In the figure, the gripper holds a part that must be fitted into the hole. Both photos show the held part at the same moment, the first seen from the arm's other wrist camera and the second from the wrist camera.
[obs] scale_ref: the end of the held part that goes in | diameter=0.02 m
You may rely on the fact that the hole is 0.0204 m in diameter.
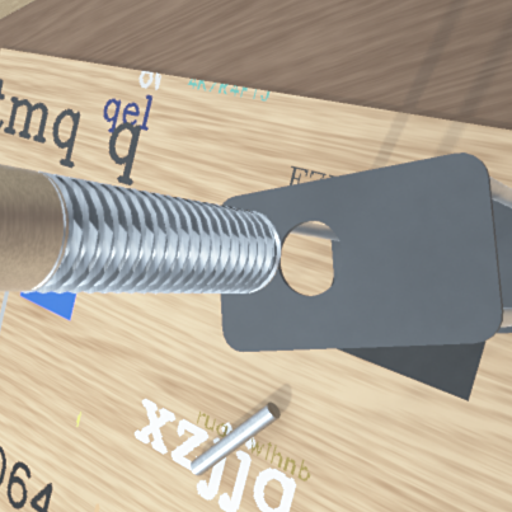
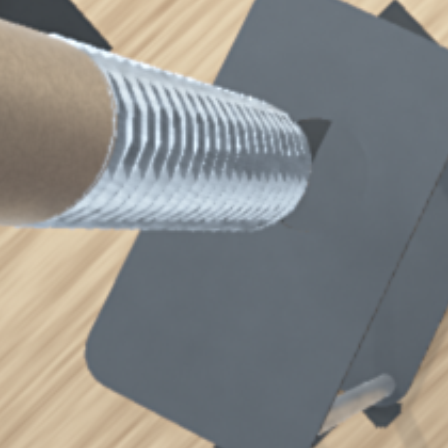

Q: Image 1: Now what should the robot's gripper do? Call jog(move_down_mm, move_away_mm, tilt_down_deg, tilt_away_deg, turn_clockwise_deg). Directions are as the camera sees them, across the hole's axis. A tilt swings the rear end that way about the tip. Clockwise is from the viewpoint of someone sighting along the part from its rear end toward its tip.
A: jog(-0.1, 0.1, 0, 0, 0)
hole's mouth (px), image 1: (309, 258)
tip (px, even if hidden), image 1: (248, 252)
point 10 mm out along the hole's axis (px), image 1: (289, 256)
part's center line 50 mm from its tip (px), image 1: (81, 236)
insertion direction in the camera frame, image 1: [0.55, 0.07, 0.83]
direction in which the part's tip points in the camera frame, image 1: [0.55, 0.06, 0.83]
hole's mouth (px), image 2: (312, 174)
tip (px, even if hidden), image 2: (252, 166)
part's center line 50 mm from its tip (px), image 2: (82, 138)
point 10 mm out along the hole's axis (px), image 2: (294, 172)
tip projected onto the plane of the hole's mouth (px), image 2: (311, 175)
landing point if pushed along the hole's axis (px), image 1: (309, 258)

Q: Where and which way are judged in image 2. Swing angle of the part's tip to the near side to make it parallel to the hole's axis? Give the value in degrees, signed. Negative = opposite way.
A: -0.2
